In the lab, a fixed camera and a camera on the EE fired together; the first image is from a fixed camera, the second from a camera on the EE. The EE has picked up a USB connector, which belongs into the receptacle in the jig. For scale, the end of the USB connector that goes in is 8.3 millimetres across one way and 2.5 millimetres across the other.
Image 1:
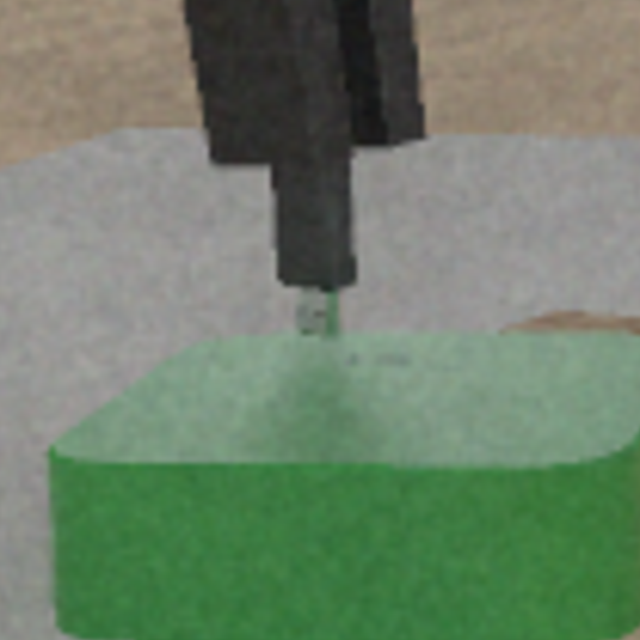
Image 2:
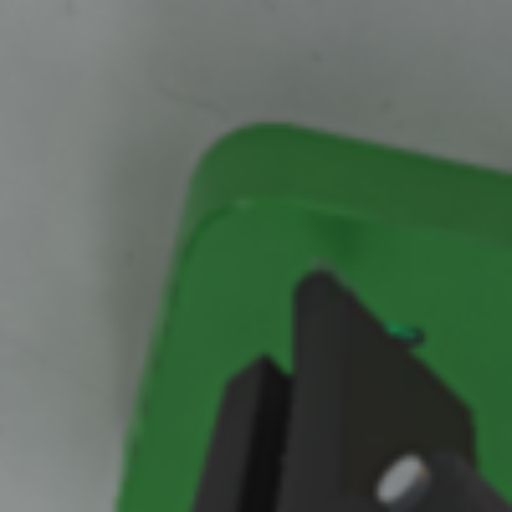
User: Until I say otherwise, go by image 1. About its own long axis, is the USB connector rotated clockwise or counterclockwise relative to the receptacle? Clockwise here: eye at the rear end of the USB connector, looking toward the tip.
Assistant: clockwise
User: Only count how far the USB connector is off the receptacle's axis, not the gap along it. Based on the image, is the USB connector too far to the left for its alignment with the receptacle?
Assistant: Yes
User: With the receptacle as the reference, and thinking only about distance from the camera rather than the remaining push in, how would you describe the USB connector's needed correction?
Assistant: Closer to the camera
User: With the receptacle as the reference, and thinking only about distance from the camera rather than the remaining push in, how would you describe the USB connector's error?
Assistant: Further from the camera than the target
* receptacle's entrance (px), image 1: (378, 360)
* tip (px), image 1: (319, 334)
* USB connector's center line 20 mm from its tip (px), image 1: (312, 191)
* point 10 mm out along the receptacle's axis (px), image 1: (375, 287)
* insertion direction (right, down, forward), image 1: [0.04, 1.00, 0.04]
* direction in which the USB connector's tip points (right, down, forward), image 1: [0.05, 1.00, 0.05]
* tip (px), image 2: (334, 275)
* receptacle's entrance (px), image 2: (393, 333)
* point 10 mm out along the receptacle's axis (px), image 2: (397, 376)
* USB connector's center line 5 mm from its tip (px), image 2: (335, 296)
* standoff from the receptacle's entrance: 1.7 mm
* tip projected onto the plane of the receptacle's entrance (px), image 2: (334, 268)
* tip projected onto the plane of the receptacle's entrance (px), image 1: (320, 346)
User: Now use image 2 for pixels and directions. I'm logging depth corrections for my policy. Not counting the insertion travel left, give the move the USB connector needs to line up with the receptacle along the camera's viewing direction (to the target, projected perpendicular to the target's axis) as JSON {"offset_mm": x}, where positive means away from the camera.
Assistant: {"offset_mm": 11.2}
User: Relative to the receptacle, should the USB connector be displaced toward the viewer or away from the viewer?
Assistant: Away from the viewer
